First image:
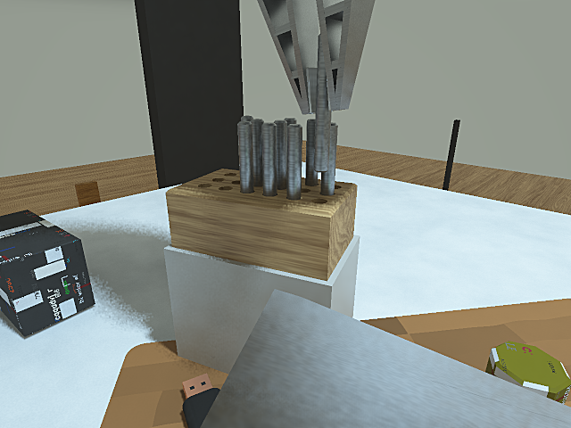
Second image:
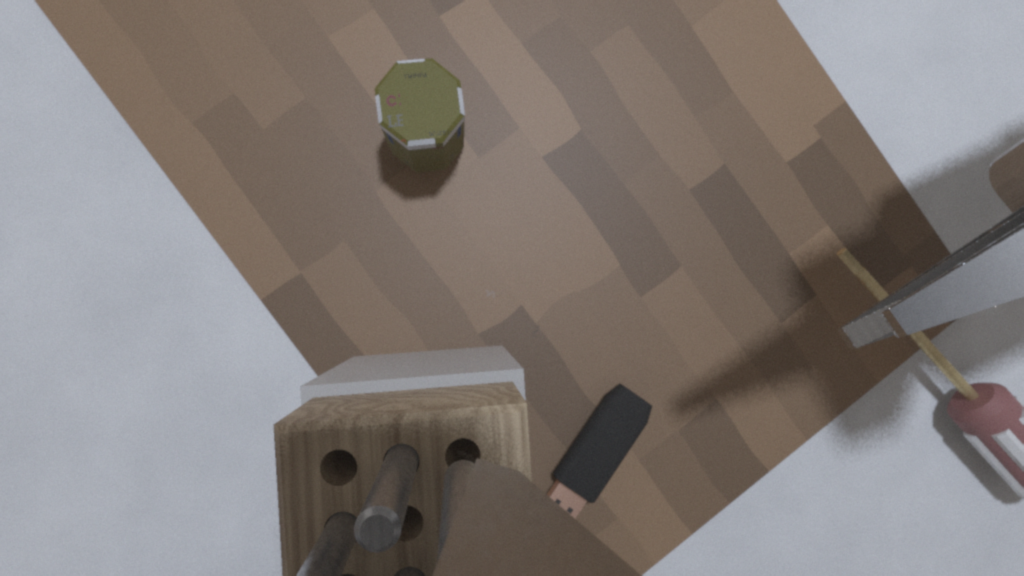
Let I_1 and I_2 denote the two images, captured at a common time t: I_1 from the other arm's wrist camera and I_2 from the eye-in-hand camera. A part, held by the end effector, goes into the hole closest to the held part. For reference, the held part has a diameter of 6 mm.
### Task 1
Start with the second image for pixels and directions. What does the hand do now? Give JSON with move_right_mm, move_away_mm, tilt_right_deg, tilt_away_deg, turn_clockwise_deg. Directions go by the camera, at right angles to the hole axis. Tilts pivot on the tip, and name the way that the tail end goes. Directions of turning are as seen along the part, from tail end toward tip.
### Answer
{"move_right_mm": 0.1, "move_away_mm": 0.2, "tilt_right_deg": 0, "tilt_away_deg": 0, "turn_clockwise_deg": 0}
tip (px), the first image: (321, 171)
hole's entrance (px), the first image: (319, 201)
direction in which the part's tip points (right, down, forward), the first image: [-0.01, 0.93, 0.36]
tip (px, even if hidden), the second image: (462, 477)
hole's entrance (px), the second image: (462, 456)
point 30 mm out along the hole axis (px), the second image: (464, 521)
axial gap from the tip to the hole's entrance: 13 mm
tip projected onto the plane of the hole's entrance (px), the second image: (462, 455)
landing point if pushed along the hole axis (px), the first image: (319, 201)
